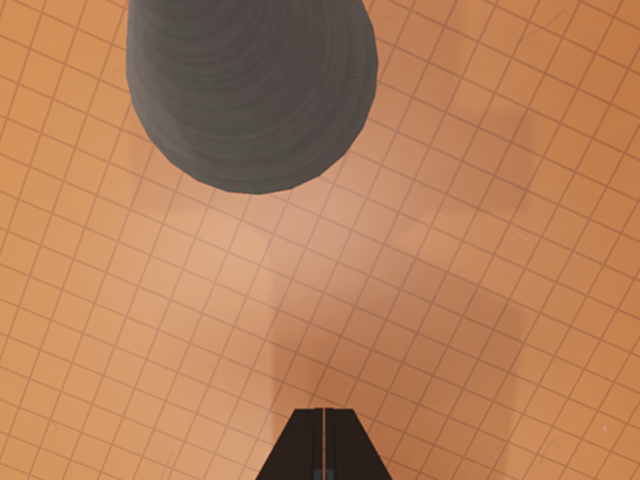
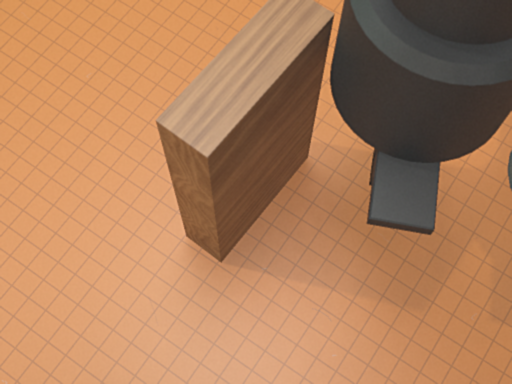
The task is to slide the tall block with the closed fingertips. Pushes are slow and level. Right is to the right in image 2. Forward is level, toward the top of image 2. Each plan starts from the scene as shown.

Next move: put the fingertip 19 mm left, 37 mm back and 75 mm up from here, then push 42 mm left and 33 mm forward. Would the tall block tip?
Yes.

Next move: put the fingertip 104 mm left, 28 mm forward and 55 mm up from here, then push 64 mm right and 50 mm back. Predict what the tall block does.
It starts to tip over.

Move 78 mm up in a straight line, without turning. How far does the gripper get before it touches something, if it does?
All the way
